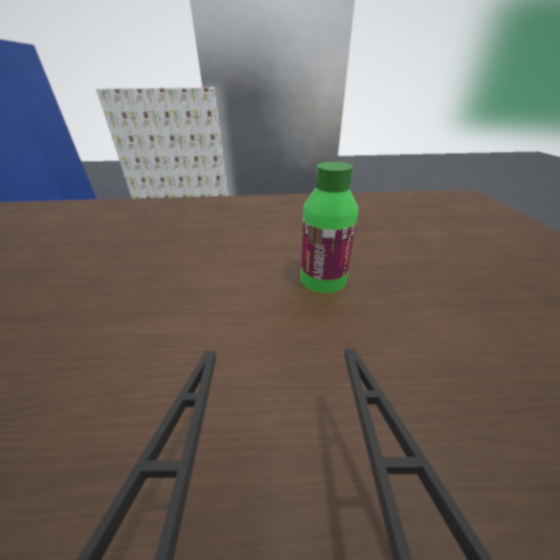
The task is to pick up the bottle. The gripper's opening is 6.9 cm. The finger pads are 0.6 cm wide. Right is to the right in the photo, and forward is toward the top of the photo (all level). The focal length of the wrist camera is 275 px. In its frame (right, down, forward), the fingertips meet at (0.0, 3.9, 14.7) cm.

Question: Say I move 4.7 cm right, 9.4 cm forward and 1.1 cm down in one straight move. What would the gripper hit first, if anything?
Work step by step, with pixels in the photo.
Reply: Path of the gripper's tip: (280, 353) to (336, 271)
Height above the table: 4.8 cm to 3.7 cm
Nothing is in the way.
Answer: Nothing

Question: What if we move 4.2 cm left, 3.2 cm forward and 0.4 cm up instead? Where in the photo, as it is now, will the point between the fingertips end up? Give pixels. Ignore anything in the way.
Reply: (212, 308)

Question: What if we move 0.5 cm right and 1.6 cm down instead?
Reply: (289, 372)
